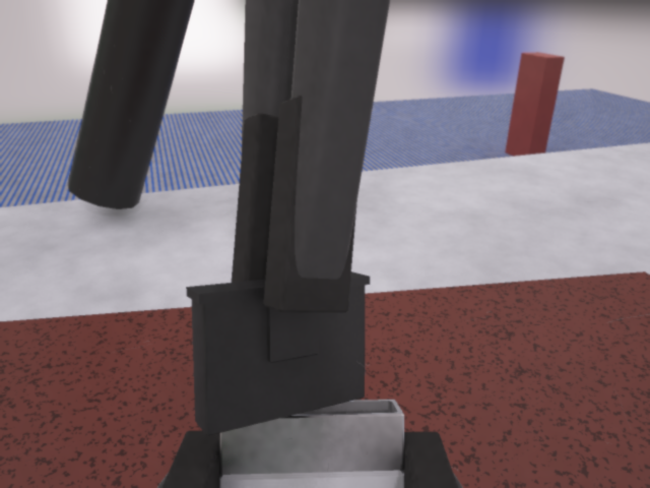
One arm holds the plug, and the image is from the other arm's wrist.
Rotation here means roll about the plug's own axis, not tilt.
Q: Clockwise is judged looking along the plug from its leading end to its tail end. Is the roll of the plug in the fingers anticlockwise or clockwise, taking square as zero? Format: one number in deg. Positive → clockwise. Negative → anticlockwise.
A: 0

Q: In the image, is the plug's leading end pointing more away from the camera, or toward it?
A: Away

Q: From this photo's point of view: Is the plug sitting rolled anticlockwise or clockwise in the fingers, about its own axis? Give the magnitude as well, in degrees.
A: 0 deg
